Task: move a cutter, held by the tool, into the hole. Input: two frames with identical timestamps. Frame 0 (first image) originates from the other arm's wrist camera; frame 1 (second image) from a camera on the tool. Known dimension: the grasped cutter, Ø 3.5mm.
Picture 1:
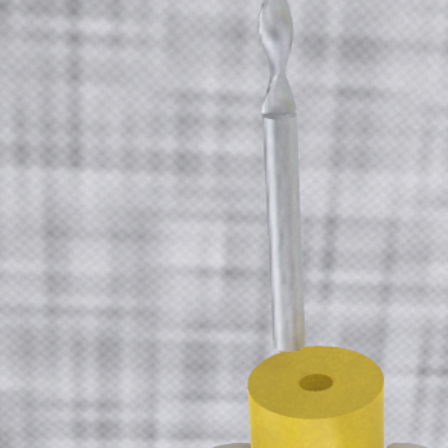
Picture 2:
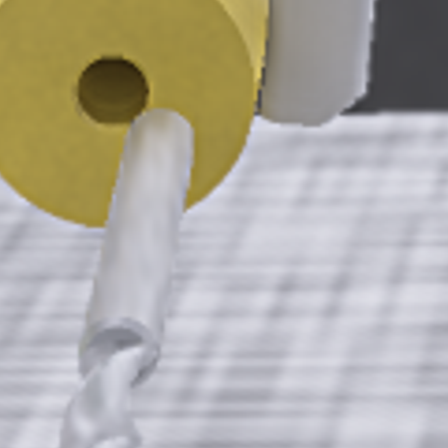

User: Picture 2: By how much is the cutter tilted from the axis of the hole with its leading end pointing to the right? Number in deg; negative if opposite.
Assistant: -1
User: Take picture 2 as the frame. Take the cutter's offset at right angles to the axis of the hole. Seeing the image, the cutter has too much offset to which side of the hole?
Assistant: The right
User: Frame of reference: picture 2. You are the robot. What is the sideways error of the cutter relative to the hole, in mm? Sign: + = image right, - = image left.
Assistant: +3.0 mm
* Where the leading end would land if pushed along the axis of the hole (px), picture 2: (166, 116)
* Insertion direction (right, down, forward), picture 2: [-0.01, -0.20, 0.98]
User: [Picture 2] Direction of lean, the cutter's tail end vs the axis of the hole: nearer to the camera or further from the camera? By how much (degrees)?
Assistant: Further, 2 degrees
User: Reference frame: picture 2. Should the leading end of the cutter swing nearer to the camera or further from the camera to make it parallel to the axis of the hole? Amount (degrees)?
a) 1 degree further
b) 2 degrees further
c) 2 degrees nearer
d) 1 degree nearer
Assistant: b
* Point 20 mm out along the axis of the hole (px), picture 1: (311, 214)
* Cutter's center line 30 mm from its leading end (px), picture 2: (111, 386)
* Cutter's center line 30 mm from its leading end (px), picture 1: (277, 81)
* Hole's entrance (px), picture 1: (316, 380)
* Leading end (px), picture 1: (289, 346)
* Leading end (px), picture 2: (160, 138)
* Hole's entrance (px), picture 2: (112, 93)
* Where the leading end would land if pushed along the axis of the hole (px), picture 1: (290, 375)
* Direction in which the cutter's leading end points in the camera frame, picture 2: [-0.02, -0.25, 0.97]
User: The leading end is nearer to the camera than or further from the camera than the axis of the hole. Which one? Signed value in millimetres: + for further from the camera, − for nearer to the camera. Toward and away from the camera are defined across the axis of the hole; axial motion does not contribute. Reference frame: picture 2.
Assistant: 0.5
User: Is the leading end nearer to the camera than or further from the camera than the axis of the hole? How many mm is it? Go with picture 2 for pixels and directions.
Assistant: Further, 0.5 mm
